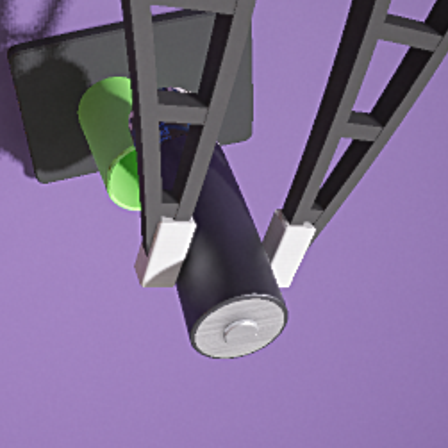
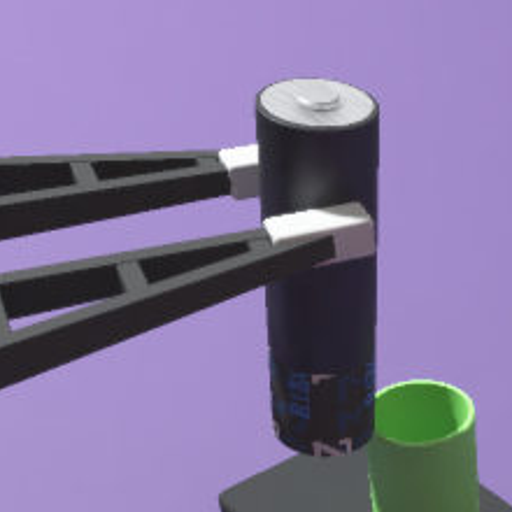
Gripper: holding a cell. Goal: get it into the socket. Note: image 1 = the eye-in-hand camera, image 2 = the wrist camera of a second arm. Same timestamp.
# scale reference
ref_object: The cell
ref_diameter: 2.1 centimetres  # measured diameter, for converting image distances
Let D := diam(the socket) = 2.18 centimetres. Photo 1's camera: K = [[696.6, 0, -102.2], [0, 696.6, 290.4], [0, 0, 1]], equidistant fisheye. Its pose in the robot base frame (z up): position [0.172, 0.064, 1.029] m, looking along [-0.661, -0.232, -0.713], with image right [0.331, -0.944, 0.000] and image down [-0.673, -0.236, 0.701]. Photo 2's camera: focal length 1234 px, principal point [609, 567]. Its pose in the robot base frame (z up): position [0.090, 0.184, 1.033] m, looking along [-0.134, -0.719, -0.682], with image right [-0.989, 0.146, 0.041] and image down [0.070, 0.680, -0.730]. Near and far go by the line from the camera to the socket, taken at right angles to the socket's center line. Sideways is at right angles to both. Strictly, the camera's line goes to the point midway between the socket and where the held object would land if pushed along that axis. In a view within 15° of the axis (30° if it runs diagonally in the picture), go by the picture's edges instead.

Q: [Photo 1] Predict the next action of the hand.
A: Swing the cell's rear end 5° to the right and 2° toward the viewer, pivoting on its tip. Shift the cell 12.5 mm to the left and 16.8 mm away from the viewer. Then slide it straight in.
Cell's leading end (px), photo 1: [165, 118]
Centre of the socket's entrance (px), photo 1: [146, 178]
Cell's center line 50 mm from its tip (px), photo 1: [216, 255]
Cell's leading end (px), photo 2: [324, 426]
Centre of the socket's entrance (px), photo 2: [418, 411]
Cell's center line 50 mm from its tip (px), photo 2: [319, 208]
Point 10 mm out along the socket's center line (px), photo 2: [415, 372]
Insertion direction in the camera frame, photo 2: [-0.04, 0.73, 0.68]
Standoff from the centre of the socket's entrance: 2.0 mm
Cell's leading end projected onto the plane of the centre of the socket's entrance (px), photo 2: [325, 434]
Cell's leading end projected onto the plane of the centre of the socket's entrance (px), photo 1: [163, 115]
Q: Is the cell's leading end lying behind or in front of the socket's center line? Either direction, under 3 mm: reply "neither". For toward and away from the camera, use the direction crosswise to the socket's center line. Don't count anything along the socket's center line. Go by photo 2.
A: In front
